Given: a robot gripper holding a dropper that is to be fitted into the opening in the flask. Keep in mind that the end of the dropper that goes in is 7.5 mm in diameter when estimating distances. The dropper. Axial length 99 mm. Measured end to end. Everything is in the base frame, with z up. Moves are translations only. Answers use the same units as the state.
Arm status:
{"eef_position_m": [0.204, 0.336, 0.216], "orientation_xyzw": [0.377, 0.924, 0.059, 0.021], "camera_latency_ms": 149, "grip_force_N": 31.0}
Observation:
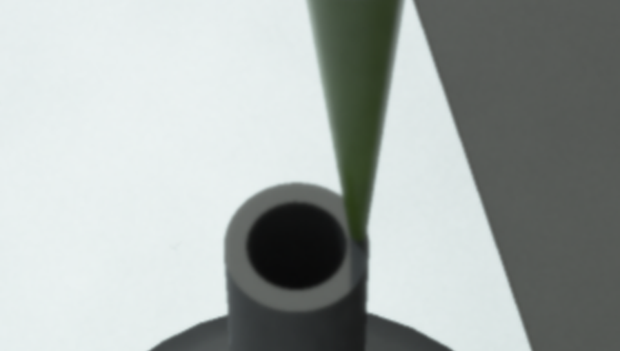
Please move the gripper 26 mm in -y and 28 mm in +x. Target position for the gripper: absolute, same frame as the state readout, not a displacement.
[0.232, 0.310, 0.216]
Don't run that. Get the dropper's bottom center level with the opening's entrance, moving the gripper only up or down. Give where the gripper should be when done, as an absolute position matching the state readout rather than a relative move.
[0.204, 0.336, 0.216]
